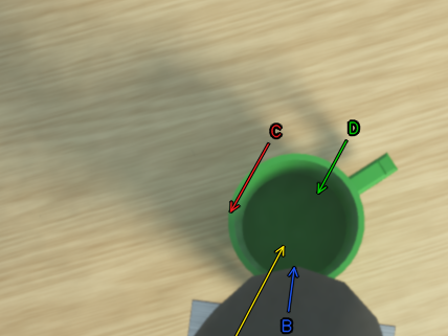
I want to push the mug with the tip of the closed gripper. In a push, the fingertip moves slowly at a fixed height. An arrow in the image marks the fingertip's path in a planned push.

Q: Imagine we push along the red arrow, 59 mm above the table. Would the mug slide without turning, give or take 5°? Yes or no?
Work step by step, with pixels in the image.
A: The push goes from (268, 143) to (230, 211).
In the image, it goes mostly down.
The center of mass is at (303, 219).
The push's line passes left of the center of mass.
Pushing down, left of the center of mass, turns it counterclockwise.
Answer: No
